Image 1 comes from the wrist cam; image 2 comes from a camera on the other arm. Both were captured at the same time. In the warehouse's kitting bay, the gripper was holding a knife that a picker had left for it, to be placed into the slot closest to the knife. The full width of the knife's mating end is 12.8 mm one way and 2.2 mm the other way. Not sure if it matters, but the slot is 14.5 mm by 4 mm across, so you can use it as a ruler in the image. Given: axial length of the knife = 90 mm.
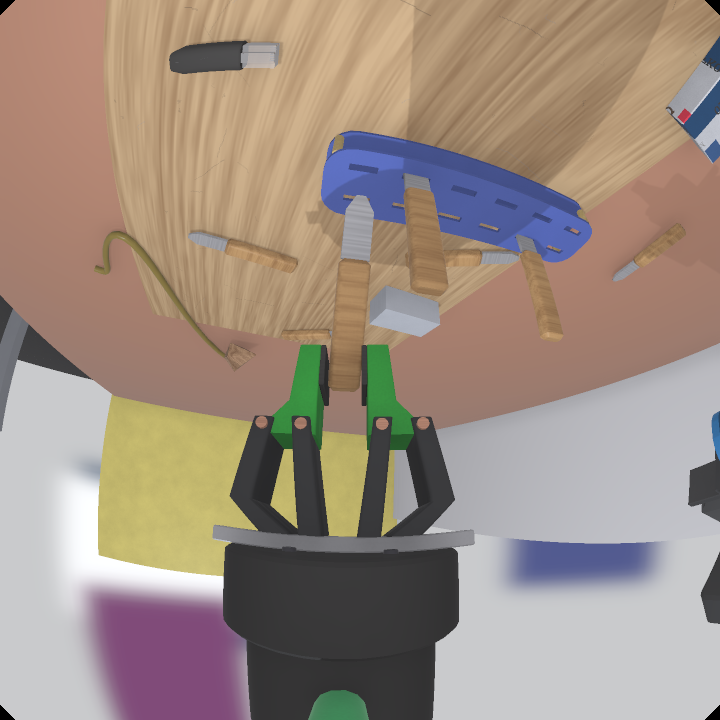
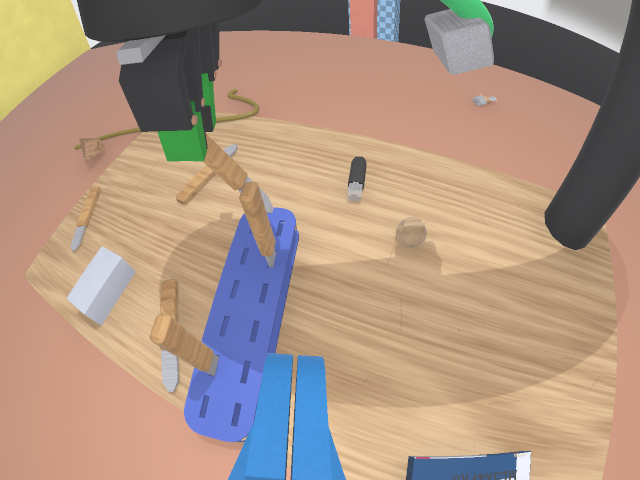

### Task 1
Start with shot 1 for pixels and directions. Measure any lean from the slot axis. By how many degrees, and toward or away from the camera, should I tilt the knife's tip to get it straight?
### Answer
28 degrees, away from the camera.

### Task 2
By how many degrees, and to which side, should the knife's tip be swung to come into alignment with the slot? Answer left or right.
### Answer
3 degrees, left

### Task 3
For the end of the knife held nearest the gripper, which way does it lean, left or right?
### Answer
left

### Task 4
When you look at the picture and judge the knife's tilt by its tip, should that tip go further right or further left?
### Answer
The tip should go further left.

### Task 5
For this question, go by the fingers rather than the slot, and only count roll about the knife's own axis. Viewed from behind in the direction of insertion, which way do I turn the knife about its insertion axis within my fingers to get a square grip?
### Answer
Anticlockwise

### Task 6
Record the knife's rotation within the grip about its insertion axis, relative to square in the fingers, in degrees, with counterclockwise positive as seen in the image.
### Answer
-11°

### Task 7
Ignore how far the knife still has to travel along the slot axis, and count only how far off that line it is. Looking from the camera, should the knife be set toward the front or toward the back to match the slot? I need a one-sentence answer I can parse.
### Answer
It should be set toward the front.

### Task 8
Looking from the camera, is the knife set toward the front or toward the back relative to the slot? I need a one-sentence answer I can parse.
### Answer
It is set toward the back.

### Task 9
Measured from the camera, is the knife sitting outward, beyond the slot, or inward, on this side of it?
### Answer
Outward
